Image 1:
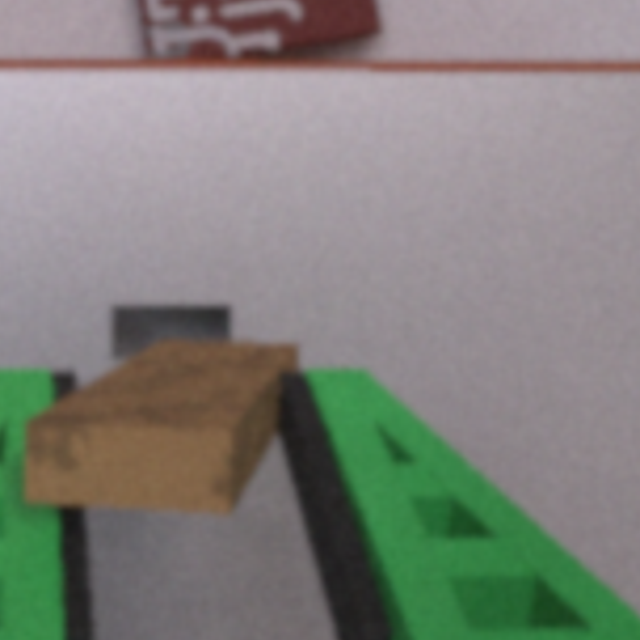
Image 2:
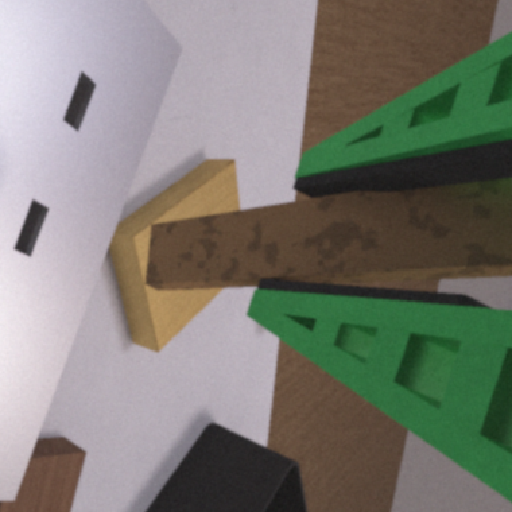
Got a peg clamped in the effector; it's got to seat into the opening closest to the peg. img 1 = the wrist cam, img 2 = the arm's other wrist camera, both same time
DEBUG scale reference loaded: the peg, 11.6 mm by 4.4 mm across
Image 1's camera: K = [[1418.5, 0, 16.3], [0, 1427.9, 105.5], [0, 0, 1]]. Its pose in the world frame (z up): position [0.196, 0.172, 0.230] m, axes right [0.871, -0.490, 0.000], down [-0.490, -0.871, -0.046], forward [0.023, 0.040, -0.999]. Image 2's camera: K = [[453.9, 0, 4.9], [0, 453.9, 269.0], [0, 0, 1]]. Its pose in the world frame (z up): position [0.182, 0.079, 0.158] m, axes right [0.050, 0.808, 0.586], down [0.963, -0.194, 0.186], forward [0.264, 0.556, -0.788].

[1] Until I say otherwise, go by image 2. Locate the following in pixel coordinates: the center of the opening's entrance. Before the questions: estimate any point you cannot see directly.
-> (31, 228)
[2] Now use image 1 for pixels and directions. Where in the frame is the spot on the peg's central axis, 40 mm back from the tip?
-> (142, 451)
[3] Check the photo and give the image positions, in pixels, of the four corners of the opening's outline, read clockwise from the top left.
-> (112, 304), (231, 305), (231, 360), (112, 359)
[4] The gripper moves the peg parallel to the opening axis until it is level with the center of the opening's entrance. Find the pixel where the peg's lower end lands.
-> (181, 323)
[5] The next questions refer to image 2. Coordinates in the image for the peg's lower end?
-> (154, 257)
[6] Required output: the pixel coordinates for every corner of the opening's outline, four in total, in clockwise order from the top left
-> (32, 198), (49, 208), (30, 257), (13, 249)
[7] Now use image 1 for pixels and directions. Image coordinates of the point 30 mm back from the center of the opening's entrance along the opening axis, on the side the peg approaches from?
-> (208, 370)
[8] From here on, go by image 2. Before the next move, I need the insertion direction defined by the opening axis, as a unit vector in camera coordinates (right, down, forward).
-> [-0.59, -0.19, 0.79]
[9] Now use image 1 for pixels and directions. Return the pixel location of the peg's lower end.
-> (229, 367)
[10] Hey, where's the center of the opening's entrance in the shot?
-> (172, 332)
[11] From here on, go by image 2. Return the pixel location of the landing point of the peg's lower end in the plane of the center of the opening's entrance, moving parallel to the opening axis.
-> (33, 233)
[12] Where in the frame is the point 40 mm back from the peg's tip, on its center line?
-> (455, 227)
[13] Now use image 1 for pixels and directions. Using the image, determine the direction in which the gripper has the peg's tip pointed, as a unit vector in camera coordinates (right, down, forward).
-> [0.27, 0.05, 0.96]
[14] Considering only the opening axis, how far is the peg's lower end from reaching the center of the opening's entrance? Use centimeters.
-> 3.57 cm
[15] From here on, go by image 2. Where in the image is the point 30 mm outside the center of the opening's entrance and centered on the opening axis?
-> (128, 246)
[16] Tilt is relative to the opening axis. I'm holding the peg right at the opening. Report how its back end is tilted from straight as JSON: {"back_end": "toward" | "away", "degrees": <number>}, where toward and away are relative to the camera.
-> {"back_end": "away", "degrees": 4}
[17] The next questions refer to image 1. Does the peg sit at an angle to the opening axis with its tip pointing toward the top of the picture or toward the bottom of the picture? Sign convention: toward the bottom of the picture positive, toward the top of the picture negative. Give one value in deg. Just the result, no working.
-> 1
